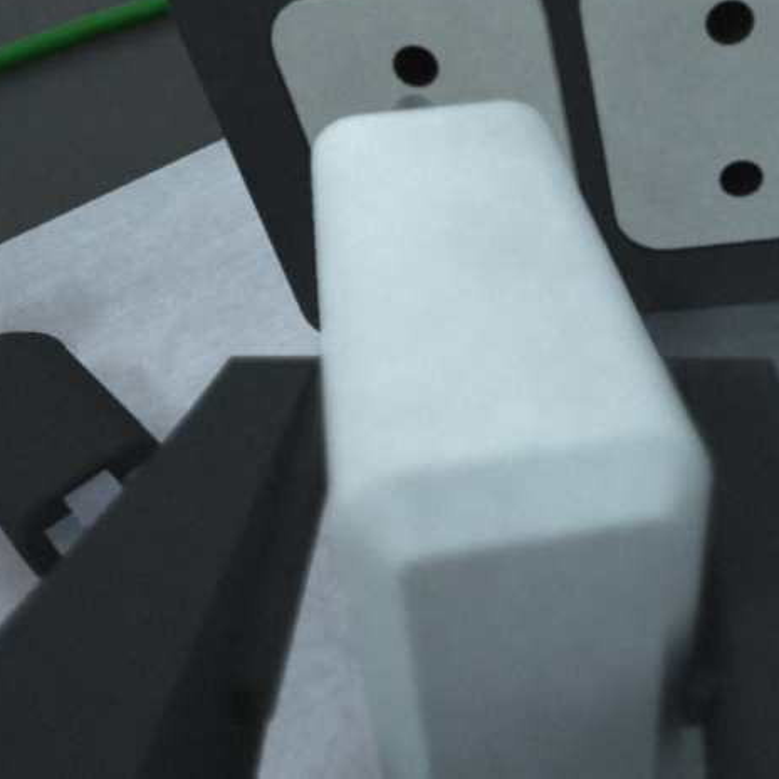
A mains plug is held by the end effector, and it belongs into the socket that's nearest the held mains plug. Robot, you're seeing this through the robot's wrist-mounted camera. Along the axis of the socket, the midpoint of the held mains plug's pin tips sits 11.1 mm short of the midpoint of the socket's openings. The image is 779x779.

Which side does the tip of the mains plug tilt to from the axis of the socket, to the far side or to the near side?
far side
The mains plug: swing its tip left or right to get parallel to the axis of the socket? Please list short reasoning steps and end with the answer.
Tip at [422, 197]
50 mm back along its center line: [503, 555]
If it were straight, that would be at [307, 606]
The difference has a component of 170.8 px right
At about 14.73 px/mm, that's 170.8 / 14.73 = 11.6 mm
Its rear end leans asin(11.6 / 50) = 13° that way, so its tip points left
Answer: right
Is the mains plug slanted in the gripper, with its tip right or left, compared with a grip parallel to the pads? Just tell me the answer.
left
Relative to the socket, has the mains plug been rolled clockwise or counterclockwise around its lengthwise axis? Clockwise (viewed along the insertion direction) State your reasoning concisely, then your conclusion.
Across its tip, its midline runs from [402, 199] to [441, 194]
Matched to the socket, that would run from [402, 202] to [441, 191]
So it's rolled about 10° clockwise
Answer: clockwise
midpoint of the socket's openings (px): [437, 142]
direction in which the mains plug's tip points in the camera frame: [-0.21, -0.58, 0.79]
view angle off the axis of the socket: 33°
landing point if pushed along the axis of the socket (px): [437, 141]
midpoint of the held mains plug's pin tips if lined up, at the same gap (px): [422, 198]
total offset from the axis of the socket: 0.1 mm
